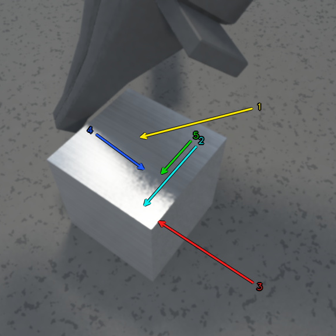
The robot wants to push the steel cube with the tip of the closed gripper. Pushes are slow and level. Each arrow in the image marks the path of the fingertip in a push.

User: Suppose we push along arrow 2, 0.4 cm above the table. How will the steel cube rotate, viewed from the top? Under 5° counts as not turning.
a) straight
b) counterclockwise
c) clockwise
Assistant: a
